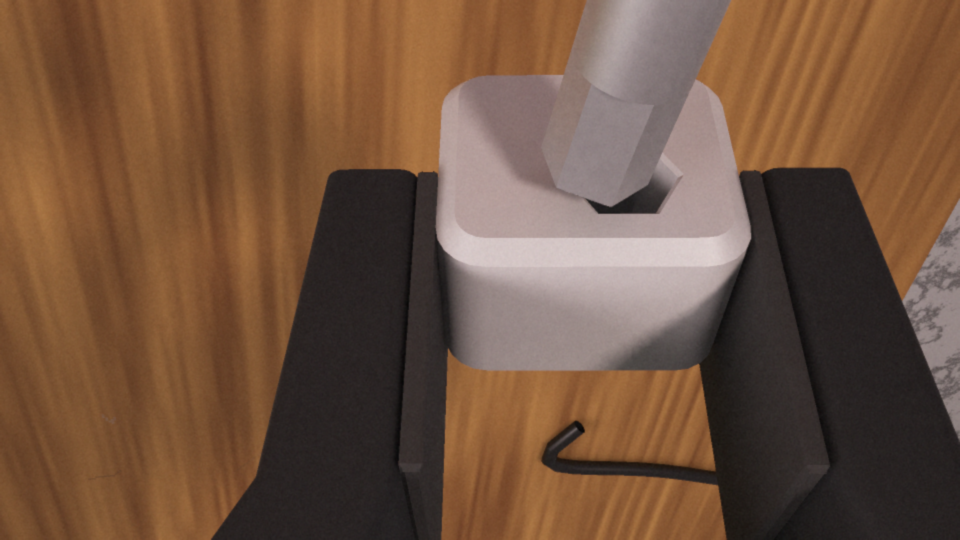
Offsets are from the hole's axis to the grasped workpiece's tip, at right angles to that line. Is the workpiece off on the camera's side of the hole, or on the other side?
the camera's side
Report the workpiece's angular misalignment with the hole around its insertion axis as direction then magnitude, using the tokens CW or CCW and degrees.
CW 17
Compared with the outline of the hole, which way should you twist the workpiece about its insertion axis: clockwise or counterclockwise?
Twist it counterclockwise.
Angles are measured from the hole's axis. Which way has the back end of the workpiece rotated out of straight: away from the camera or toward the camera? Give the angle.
Away from the camera, 5°
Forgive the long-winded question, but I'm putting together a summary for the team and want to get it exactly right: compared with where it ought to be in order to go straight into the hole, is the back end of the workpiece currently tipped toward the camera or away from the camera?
Away
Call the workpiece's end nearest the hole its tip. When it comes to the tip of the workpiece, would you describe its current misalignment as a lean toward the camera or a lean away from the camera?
Toward
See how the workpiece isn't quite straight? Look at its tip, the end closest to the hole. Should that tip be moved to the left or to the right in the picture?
Right
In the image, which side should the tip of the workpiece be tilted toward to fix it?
Right
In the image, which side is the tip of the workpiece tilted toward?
Left
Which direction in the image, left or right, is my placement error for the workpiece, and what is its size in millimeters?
Left, 2.4 mm
